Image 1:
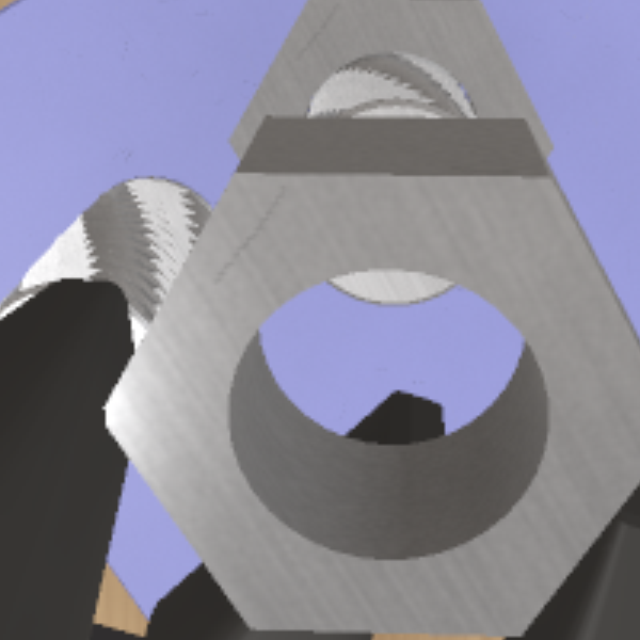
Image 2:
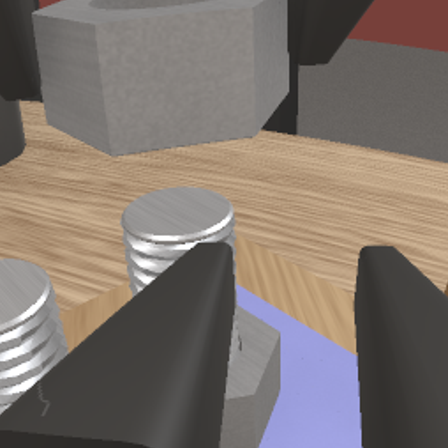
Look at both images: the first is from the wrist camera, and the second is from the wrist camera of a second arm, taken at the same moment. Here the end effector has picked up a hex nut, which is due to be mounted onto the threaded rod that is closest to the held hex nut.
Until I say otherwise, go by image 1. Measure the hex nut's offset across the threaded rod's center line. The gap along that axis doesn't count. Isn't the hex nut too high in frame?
No

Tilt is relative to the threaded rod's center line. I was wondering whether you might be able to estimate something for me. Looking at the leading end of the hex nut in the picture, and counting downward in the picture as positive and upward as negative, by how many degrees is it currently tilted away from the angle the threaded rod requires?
-2°

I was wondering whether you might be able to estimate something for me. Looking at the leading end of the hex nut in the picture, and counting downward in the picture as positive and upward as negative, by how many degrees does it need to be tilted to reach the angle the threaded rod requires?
+2°

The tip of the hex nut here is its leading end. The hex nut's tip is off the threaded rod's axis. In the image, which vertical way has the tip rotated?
Up
